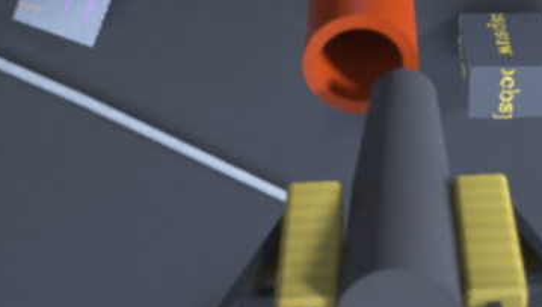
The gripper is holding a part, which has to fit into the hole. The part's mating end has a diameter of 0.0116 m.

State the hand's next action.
Tilt the part's rear end 2 degrees to the right and 5 degrees away from the viewer, pivoting on its tip. Move the part 0.006 m to the left and 0.004 m toward the viewer. Then guide it straight in.
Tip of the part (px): (403, 97)
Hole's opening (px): (360, 65)
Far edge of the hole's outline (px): (361, 101)
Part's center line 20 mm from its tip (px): (401, 178)
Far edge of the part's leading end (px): (403, 125)
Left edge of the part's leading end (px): (370, 97)
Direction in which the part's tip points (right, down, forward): [-0.02, -0.43, 0.90]
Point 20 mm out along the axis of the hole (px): (359, 153)
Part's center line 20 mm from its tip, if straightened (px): (408, 189)
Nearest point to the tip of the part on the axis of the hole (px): (360, 76)
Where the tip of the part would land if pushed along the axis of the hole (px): (402, 86)
